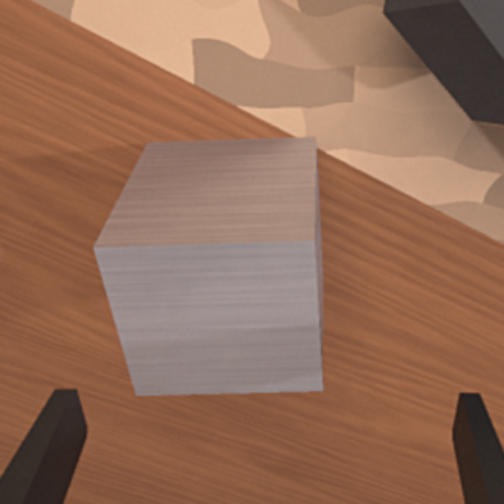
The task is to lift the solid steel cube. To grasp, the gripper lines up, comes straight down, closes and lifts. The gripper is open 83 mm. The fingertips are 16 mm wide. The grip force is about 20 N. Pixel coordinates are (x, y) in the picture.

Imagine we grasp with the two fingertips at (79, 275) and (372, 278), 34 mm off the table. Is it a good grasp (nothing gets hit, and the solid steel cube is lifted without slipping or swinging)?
Yes
